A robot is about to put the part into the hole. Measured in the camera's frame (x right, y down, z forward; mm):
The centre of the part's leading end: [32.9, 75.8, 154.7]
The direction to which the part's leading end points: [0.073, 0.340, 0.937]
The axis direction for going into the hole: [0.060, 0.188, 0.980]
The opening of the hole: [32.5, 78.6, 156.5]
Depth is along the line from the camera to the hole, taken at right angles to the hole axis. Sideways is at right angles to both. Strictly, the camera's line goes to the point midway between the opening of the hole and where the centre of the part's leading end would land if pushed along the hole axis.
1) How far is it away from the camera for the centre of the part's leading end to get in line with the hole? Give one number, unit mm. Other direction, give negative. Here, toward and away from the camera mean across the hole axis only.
2
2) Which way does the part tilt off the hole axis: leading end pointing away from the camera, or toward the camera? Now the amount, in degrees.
9° away
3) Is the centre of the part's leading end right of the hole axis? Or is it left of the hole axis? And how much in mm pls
2 mm right
